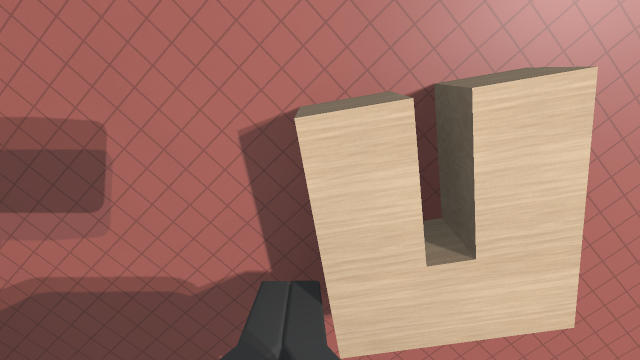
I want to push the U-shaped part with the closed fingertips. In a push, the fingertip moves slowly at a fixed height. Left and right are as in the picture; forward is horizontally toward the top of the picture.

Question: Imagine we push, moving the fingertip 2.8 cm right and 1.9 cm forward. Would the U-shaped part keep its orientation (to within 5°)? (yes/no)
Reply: yes

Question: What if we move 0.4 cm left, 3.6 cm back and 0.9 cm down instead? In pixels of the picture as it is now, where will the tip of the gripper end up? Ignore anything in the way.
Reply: (284, 357)

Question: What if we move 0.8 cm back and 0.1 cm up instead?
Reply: (291, 319)

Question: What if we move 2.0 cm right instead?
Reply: (348, 297)
